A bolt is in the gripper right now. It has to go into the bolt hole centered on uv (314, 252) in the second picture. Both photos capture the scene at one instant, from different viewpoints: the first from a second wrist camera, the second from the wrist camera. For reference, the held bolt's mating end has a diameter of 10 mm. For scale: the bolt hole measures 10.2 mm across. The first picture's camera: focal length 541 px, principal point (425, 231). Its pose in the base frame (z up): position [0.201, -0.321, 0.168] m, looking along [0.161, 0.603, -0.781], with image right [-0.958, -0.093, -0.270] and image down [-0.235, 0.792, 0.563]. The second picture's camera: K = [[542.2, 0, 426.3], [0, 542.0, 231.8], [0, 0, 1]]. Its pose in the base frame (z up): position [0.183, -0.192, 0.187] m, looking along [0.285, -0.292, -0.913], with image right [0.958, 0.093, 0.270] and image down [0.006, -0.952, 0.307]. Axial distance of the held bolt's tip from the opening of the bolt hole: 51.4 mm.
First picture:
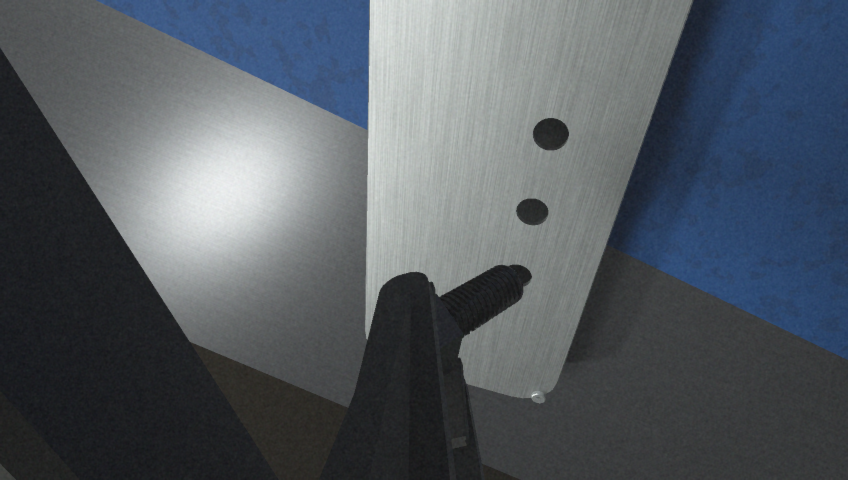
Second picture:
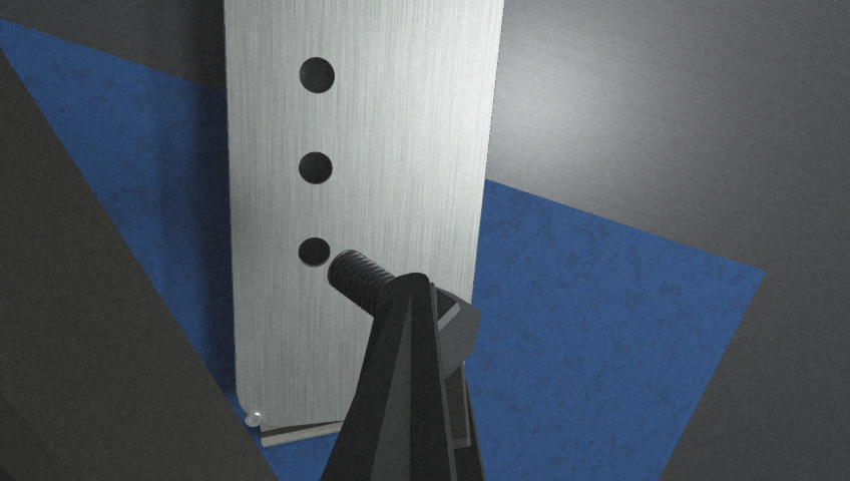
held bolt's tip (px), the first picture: (506, 283)
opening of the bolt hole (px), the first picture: (550, 134)
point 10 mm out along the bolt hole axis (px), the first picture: (547, 150)
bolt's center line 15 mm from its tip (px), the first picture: (465, 308)
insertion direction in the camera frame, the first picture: [0.27, -0.56, 0.78]
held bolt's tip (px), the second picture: (344, 268)
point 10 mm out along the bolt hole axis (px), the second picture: (317, 263)
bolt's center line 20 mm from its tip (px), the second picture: (402, 309)
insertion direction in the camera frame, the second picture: [-0.27, -0.31, 0.91]
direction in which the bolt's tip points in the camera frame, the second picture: [-0.69, -0.38, 0.62]
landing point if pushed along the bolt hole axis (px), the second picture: (322, 208)
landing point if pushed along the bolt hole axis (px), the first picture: (532, 176)
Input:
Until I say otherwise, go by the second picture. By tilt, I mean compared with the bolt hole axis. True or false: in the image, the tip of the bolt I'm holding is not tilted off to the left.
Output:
False
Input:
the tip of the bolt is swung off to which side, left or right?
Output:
left
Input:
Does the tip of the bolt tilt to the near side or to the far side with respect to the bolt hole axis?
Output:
near side
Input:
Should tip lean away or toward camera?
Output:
away
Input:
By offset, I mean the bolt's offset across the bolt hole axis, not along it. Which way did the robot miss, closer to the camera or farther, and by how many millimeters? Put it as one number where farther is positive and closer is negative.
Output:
-13.5 mm
